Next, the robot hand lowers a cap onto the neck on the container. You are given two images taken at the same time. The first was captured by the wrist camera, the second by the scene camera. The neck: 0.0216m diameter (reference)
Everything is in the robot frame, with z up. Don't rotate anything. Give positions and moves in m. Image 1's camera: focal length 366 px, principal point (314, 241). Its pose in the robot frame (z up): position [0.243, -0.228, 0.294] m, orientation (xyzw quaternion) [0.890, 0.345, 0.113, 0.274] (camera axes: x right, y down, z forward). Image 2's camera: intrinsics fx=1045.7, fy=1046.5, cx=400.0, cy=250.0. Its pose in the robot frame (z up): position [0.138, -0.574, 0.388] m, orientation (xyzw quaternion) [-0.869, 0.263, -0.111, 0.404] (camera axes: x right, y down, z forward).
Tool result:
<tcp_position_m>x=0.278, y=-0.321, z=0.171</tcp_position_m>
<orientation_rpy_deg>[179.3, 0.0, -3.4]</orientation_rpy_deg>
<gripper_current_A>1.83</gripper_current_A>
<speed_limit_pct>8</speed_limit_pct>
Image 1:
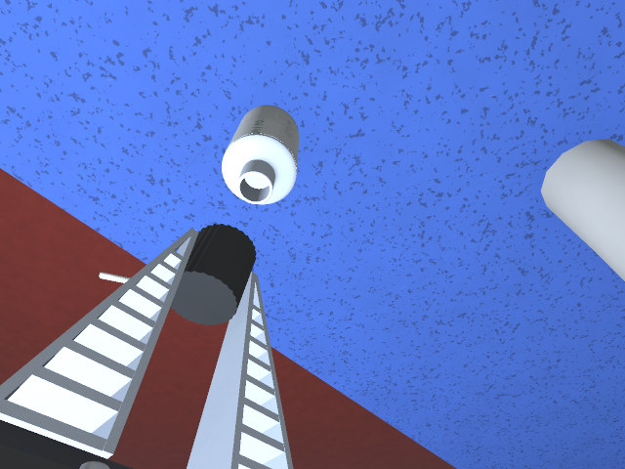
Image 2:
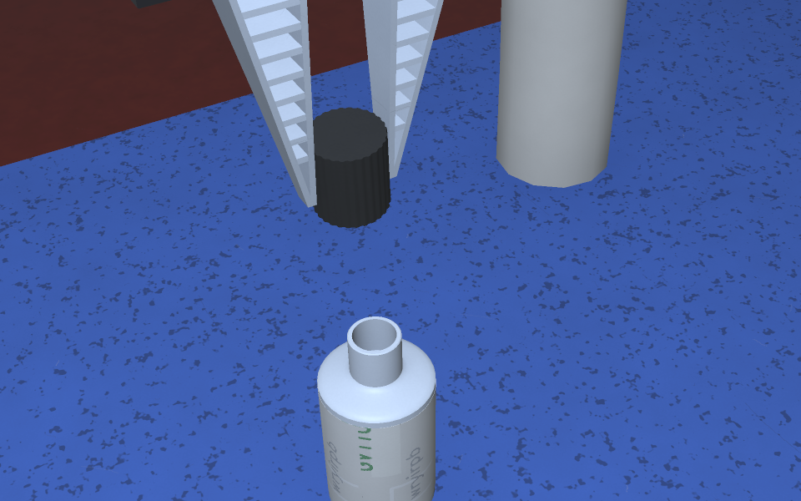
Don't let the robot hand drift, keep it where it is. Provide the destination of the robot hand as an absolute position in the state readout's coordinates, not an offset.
x=0.278, y=-0.321, z=0.171

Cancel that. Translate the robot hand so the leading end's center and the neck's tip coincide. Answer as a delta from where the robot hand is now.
x=0.006, y=-0.001, z=-0.069
